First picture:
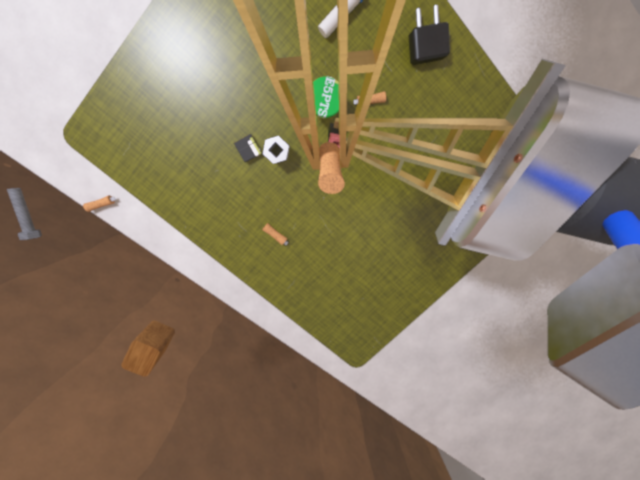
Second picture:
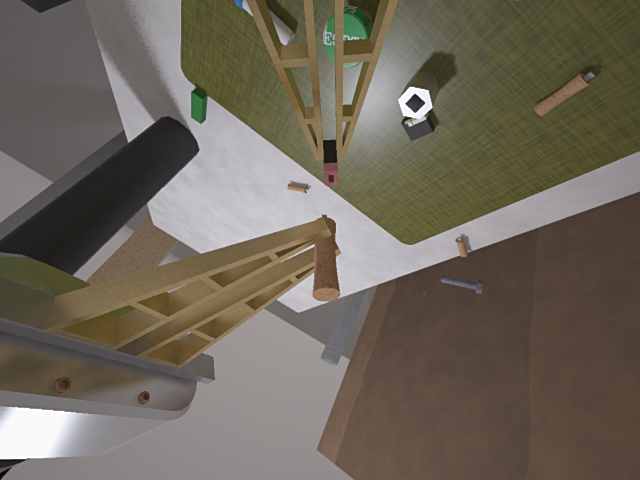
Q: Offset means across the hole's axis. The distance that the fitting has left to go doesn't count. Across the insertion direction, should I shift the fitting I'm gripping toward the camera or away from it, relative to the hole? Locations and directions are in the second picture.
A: I should shift it toward the camera.

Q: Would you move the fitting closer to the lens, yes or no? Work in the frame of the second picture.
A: Yes

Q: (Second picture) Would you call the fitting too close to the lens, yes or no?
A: No

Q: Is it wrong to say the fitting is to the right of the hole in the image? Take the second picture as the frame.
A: Yes
